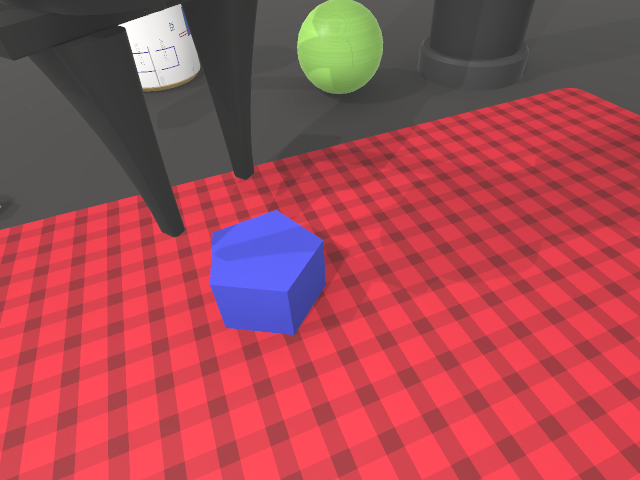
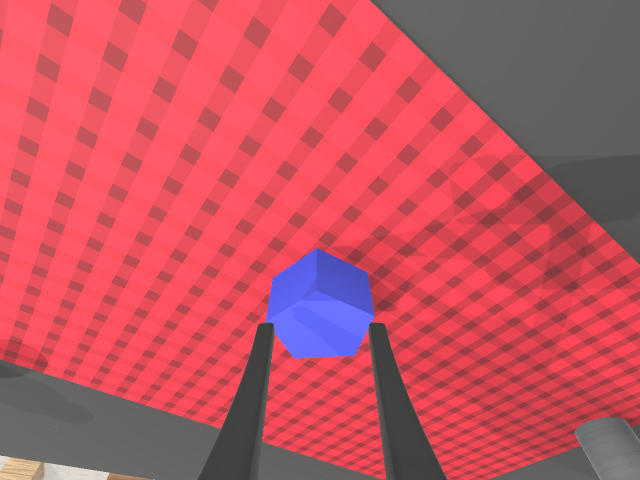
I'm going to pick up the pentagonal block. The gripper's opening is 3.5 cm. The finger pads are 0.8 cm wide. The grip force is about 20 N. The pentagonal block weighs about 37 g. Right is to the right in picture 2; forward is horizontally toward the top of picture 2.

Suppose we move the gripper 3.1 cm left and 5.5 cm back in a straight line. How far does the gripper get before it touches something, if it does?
All the way
